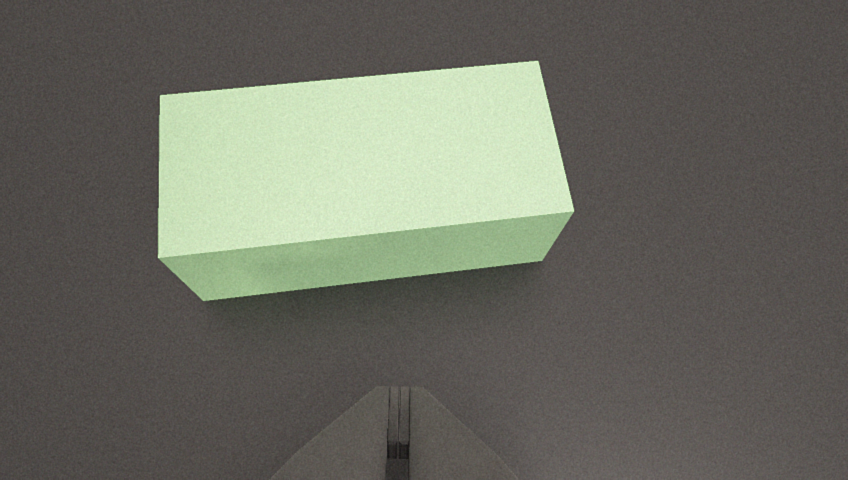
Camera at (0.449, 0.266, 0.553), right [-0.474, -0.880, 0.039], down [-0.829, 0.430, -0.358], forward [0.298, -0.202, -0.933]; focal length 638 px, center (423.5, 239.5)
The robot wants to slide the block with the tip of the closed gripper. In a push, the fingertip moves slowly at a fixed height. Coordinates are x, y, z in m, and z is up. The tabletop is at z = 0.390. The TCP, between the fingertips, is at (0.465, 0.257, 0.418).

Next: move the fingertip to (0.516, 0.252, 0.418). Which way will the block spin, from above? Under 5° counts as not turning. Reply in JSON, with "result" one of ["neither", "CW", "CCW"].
{"result": "CW"}

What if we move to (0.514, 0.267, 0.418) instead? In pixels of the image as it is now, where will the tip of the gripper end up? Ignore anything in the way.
(263, 222)
